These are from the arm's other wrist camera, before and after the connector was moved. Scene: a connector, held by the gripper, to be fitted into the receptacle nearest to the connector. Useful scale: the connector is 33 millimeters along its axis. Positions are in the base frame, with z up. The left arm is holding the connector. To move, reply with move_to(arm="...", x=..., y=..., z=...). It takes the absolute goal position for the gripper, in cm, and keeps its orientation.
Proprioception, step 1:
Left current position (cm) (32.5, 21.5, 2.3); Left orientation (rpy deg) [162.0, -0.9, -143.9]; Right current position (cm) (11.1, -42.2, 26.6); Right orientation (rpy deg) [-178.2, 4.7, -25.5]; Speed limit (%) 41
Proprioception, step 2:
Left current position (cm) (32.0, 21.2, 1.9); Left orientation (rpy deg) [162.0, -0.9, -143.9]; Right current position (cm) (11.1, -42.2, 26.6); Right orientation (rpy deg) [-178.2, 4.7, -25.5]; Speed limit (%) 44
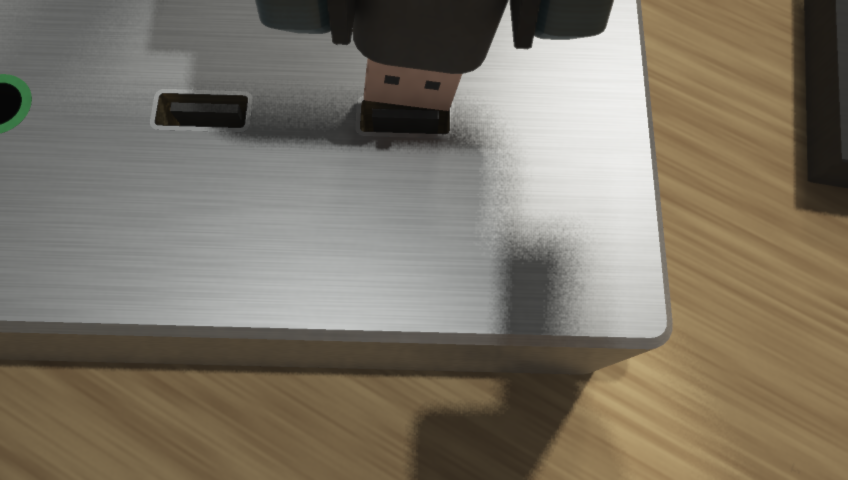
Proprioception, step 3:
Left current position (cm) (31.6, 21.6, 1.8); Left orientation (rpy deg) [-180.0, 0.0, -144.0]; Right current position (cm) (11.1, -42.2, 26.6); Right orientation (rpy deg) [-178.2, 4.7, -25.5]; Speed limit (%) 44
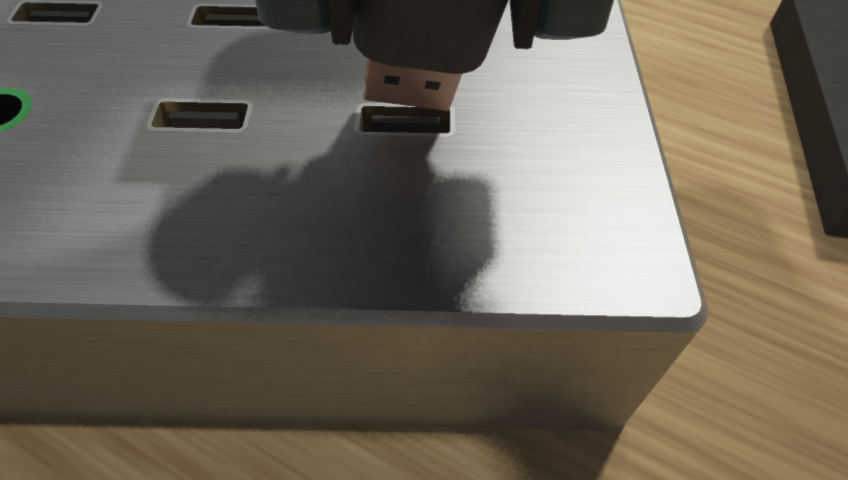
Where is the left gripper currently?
(31.6, 21.6, 1.8)

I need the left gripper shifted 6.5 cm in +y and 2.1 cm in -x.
move_to(arm="left", x=29.5, y=28.1, z=1.8)

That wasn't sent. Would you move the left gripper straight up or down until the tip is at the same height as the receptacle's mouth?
move_to(arm="left", x=31.6, y=21.6, z=1.5)
